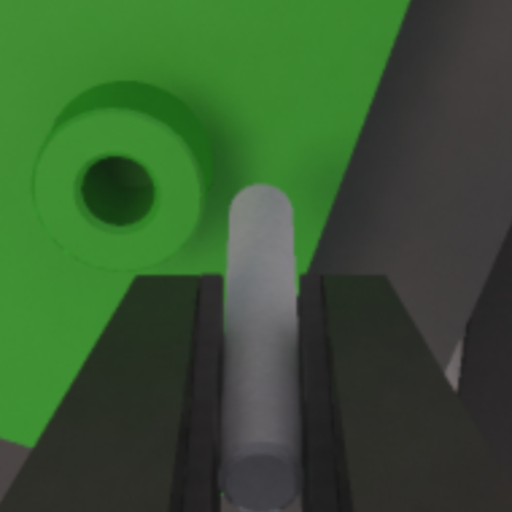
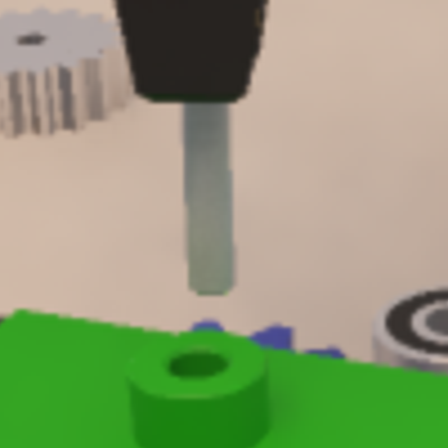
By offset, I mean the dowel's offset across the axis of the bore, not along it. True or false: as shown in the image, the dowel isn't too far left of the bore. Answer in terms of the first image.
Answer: True

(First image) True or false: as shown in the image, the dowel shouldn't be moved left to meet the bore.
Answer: False

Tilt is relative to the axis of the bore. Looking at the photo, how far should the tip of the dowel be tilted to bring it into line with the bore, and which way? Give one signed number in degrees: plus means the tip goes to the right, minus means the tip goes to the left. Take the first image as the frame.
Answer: 4°

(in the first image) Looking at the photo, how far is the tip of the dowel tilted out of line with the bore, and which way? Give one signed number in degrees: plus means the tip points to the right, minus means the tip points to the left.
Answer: -4°

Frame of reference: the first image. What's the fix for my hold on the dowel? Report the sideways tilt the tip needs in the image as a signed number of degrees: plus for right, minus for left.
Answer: 4°
